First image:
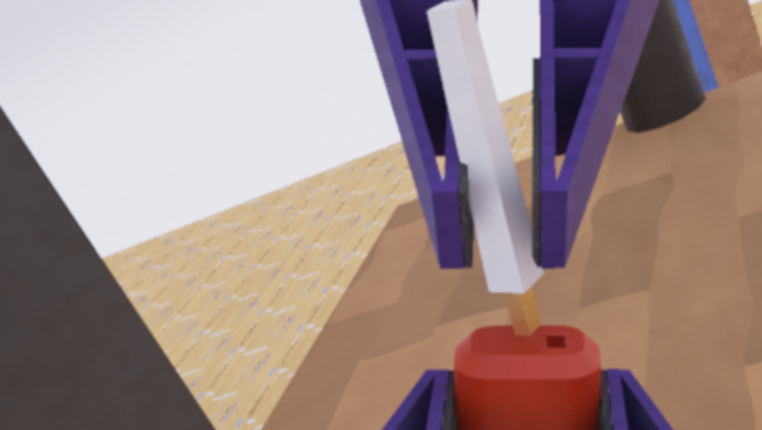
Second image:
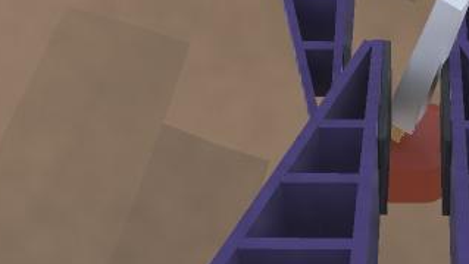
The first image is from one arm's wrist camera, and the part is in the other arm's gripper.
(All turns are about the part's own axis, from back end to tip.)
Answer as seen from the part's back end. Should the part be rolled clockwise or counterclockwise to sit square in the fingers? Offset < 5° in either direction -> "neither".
counterclockwise
